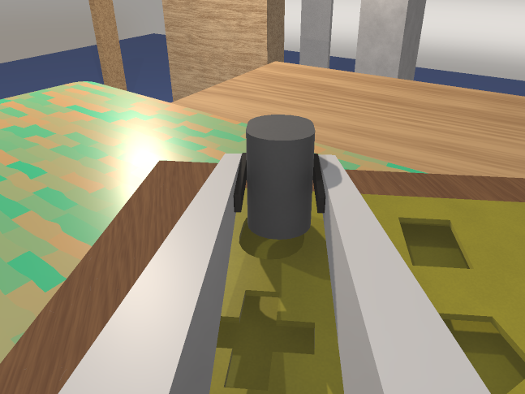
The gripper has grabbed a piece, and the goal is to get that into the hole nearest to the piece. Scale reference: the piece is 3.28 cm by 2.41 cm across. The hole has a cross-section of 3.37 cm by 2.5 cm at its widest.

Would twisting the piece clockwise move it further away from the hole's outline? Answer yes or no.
No
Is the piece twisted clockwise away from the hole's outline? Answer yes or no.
No
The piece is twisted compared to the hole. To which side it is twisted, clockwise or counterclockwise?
Counterclockwise
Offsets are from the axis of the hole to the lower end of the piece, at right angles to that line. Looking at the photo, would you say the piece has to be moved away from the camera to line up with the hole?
No
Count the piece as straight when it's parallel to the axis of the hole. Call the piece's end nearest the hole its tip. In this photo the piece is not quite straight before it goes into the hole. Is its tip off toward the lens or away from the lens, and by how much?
Toward the lens, 5.2°
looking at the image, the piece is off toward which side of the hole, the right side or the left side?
the right side
